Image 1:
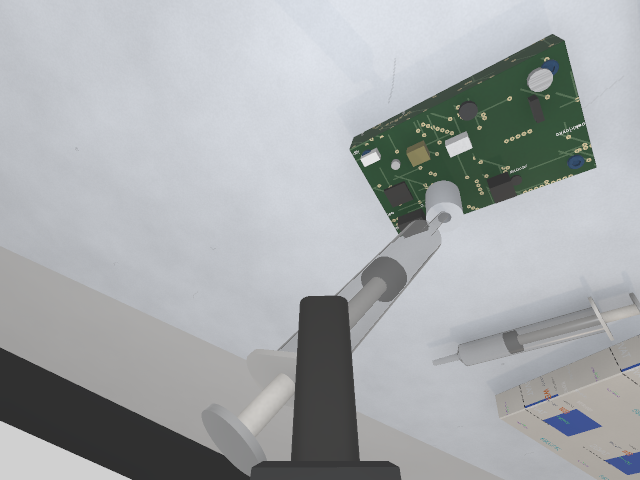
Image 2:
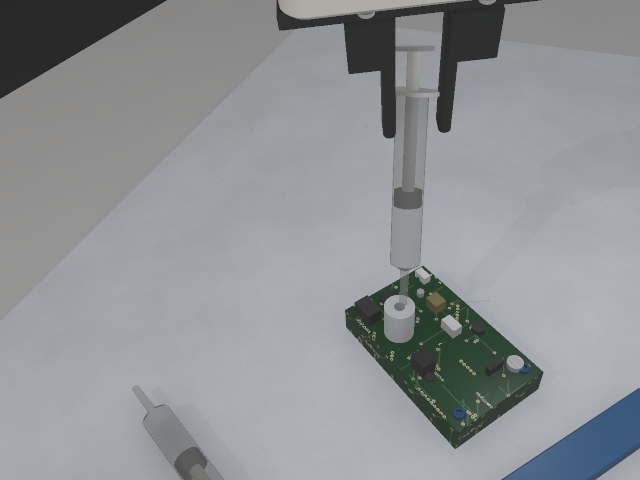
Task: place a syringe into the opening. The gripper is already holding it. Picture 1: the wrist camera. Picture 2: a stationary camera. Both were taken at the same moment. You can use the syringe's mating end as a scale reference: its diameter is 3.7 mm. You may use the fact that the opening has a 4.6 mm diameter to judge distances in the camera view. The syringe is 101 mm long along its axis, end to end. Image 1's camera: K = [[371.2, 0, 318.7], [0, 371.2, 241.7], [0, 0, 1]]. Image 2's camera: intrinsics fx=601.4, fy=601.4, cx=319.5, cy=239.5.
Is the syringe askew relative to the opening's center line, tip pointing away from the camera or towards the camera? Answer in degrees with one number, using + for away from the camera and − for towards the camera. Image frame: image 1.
11
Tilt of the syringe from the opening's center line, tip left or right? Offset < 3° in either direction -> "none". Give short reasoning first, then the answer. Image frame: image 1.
Tip at (443, 214)
50 mm back along its center line: (375, 287)
If it were straight, that would be at (454, 321)
The difference has a component of 74.2 px left
At about 3.97 px/mm, that's 74.2 / 3.97 = 18.7 mm
Its tail end leans asin(18.7 / 50) = 22° that way, so its tip points right
Answer: right
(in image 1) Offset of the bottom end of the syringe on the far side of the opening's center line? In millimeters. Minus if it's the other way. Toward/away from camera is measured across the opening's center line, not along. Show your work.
Image 1: tip at (443, 214), opening at (444, 217)
Image 2: tip at (403, 303), opening at (399, 306)
Let g be the gap along the axis, d the offset away from image 1's camera, and s the offset to the right in image 1
s ≈ -0.2 mm
In image 1 it looks -1.0 mm out along the axis: 0.54 g + 0.84 d = -1.0
In image 2 it looks 1.2 mm out along the axis: 0.64 g - 0.3 d - 0.71 s = 1.2
Solving: g = 0.8 mm, d = -1.7 mm
Answer: -1.7
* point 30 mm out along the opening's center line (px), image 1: (450, 272)
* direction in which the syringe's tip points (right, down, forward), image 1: [0.59, -0.44, 0.68]
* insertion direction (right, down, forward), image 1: [0.21, -0.59, 0.78]
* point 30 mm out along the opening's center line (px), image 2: (400, 256)
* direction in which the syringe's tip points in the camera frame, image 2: [0.01, 0.94, 0.34]
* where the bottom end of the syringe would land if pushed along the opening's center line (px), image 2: (403, 305)
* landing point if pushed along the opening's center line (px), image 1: (443, 213)
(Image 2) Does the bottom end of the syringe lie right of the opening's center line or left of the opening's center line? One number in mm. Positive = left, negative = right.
-1.5
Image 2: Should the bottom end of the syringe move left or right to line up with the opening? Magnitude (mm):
1.5 mm left
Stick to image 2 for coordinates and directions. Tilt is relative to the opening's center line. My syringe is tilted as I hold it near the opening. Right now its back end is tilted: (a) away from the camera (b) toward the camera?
a
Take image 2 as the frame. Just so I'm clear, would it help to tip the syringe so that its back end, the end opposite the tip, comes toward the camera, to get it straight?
Yes
